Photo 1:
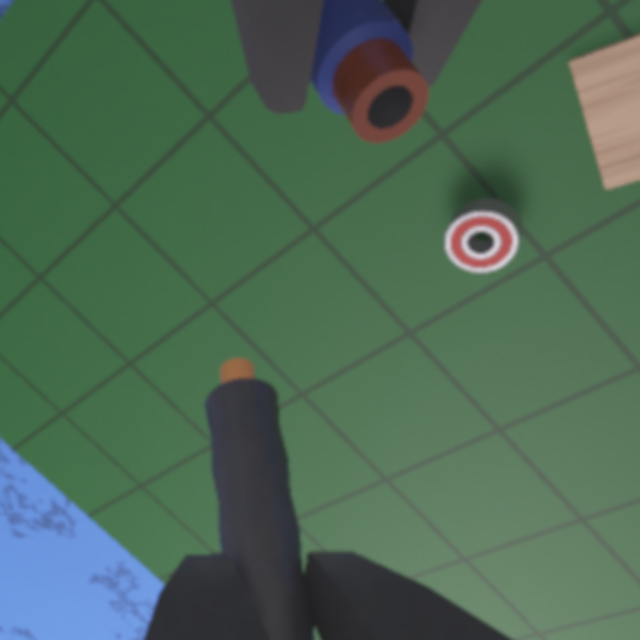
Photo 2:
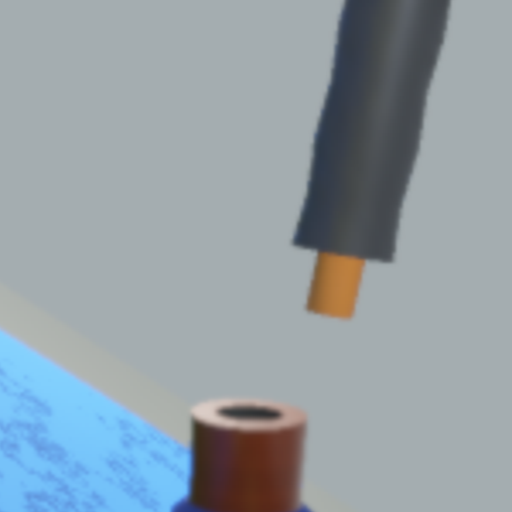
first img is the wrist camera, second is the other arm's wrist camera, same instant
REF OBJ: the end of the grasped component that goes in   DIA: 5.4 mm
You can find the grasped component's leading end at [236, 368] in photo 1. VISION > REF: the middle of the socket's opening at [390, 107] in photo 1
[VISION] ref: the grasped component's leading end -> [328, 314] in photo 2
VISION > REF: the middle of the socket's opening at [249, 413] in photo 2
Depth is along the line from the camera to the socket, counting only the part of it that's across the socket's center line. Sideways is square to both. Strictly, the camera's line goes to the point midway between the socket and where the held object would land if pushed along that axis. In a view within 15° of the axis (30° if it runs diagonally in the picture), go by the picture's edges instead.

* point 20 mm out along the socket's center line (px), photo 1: [451, 199]
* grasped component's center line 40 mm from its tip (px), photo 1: [266, 583]
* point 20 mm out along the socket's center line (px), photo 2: [263, 179]
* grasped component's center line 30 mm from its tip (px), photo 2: [387, 44]
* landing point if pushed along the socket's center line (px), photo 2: [328, 319]
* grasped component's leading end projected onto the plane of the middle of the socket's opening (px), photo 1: [235, 366]

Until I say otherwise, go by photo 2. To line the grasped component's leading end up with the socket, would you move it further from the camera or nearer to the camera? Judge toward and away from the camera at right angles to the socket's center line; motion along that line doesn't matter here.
nearer

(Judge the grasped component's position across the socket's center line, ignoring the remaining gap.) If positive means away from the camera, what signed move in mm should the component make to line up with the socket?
-45.1 mm

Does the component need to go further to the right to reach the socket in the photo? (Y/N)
N

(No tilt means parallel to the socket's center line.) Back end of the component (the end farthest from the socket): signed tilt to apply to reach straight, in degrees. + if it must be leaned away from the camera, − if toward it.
-5.3°

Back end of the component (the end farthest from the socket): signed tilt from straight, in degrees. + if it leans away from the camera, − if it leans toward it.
5.3°

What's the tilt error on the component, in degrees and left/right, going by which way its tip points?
8.1° left

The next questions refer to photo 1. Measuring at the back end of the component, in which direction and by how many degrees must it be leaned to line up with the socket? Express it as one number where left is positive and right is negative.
-9.6°

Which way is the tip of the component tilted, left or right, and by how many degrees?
Right, 9.6 degrees
